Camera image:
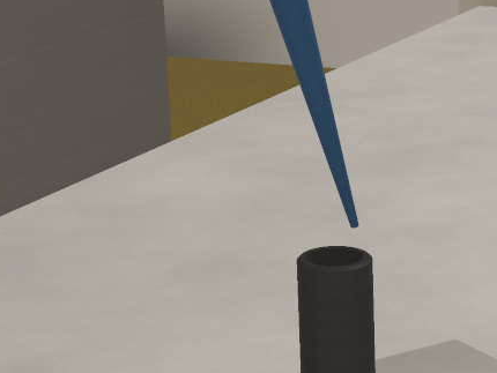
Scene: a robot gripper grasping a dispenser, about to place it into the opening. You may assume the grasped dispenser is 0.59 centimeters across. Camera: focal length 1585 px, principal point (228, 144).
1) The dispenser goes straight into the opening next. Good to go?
No. Tilt the dispenser's upper end 12.2 degrees right and 17.8 degrees farther from the camera, pivoting on its bottom. Move the dispenser 2.9 mm left. Then push it straight in.
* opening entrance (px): (334, 256)
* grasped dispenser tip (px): (354, 225)
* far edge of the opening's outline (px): (334, 247)
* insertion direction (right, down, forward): [0.05, 0.97, 0.25]
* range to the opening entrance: 22.2 cm
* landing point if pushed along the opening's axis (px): (355, 255)
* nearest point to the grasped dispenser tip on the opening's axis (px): (333, 227)
